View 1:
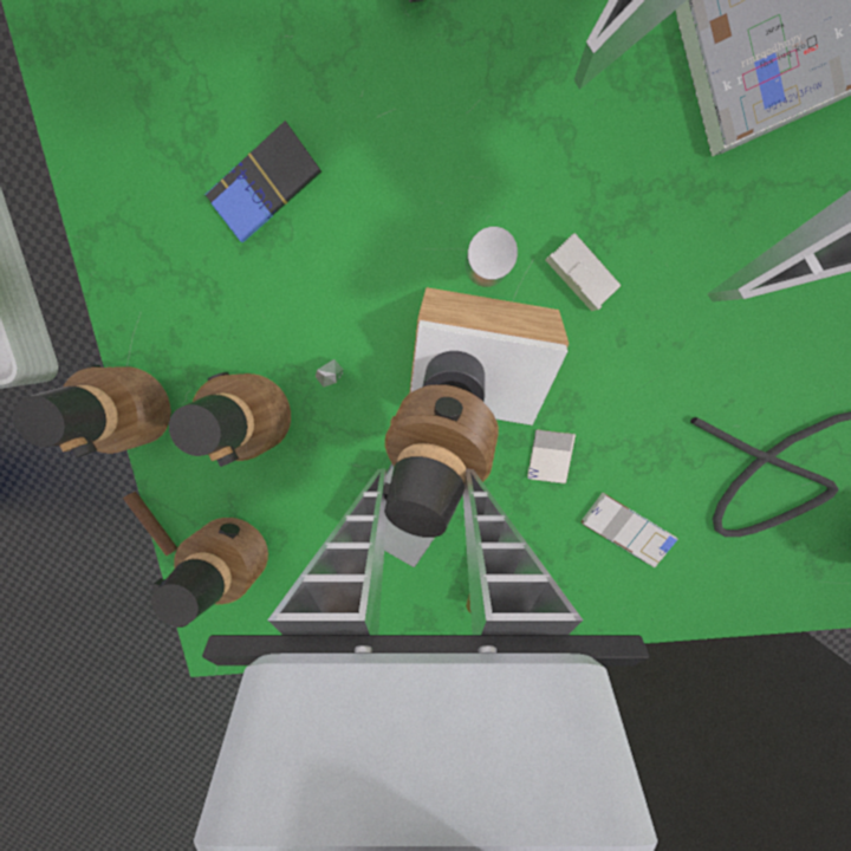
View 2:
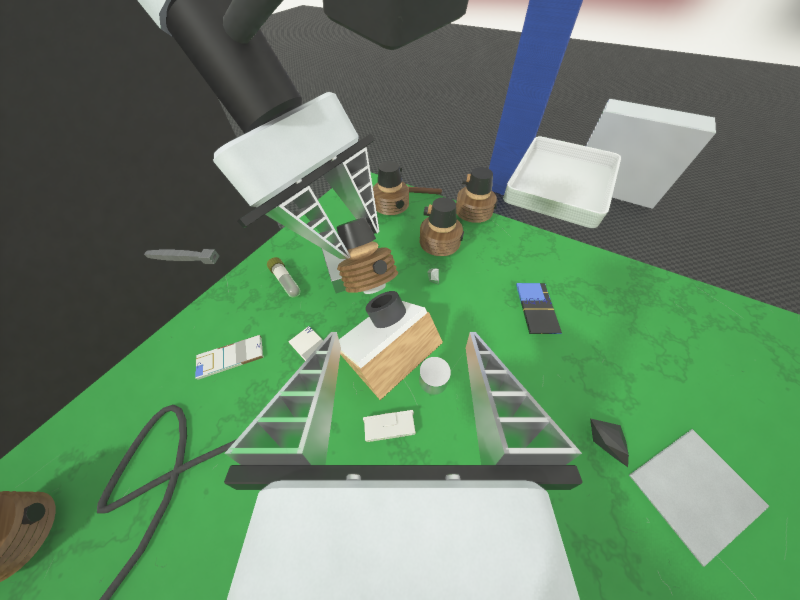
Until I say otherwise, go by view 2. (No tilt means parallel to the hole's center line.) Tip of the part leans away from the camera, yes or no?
No
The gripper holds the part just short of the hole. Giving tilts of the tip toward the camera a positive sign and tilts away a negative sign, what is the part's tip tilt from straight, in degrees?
+4°
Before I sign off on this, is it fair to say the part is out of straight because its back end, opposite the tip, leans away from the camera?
Yes
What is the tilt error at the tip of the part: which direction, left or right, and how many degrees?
Left, 8°
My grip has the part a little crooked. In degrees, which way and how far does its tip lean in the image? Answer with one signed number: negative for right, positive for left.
8°
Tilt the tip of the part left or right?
Right
